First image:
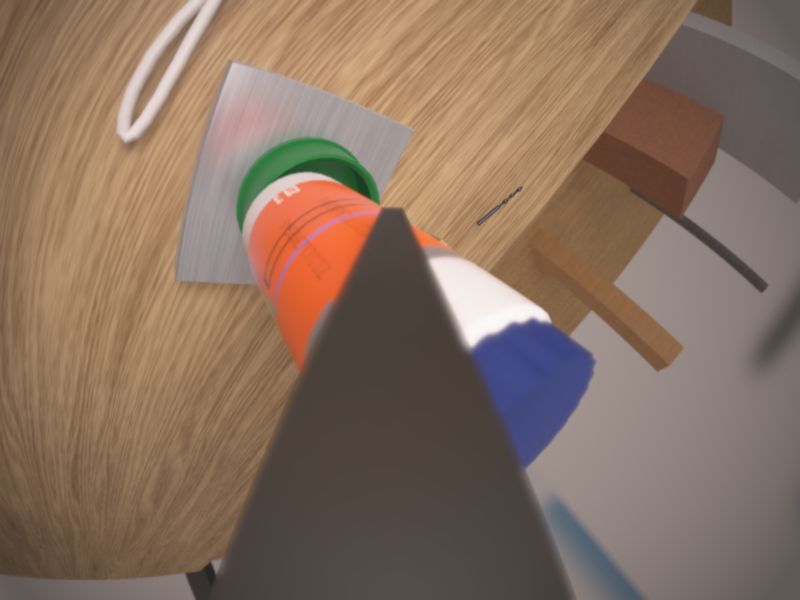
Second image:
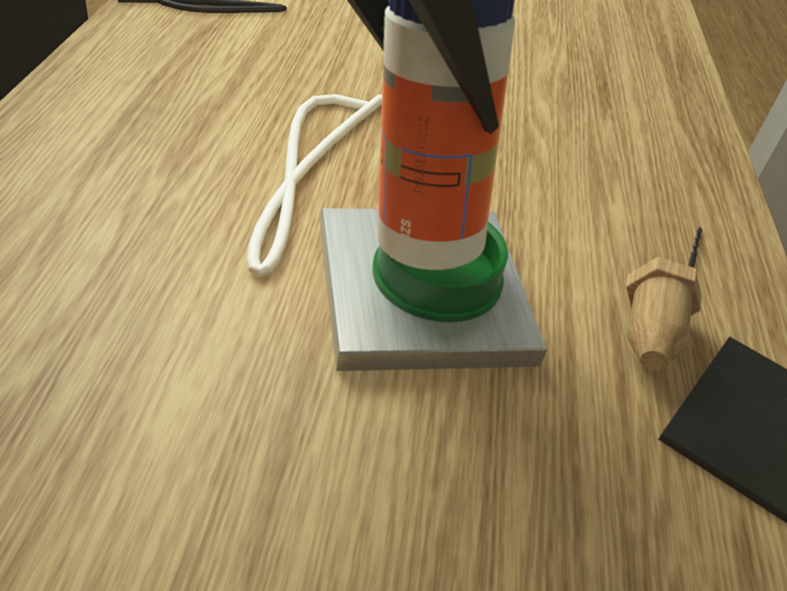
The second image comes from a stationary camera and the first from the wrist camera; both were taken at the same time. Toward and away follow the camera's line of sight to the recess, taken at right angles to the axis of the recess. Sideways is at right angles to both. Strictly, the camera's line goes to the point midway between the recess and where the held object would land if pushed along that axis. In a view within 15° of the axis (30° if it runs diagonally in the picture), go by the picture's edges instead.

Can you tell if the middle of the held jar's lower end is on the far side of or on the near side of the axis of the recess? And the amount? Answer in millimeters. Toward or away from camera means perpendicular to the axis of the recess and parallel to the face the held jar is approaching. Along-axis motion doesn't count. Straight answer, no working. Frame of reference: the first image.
Near side, 4.4 mm
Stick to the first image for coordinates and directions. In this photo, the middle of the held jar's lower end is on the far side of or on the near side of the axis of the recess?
Near side
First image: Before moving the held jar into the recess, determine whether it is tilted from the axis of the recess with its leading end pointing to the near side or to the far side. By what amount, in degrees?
Far side, 8°
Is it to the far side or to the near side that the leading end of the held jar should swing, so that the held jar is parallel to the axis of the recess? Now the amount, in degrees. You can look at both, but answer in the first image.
Near side, 8°
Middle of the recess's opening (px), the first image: (317, 221)
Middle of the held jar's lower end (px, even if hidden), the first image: (300, 231)
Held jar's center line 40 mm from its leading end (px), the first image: (335, 269)
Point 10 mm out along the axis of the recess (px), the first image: (325, 232)
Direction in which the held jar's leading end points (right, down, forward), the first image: [-0.53, -0.50, 0.69]
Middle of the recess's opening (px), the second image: (444, 243)
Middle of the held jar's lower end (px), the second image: (430, 241)
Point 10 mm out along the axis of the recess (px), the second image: (448, 227)
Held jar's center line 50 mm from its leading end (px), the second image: (438, 149)
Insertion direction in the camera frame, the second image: [-0.13, 0.72, 0.69]
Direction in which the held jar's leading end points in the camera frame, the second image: [-0.04, 0.81, 0.59]
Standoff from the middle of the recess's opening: 4.1 mm
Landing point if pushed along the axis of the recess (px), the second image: (429, 248)
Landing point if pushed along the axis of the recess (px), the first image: (298, 226)
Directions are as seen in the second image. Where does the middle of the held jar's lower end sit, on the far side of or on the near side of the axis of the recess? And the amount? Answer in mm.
Near side, 6.7 mm
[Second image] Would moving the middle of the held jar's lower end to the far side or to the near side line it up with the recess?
Far side
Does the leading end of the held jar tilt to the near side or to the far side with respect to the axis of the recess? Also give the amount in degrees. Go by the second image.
Near side, 7°
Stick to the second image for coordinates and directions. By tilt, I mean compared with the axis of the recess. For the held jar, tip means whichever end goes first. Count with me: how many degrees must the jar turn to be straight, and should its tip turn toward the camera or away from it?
7 degrees, away from the camera.
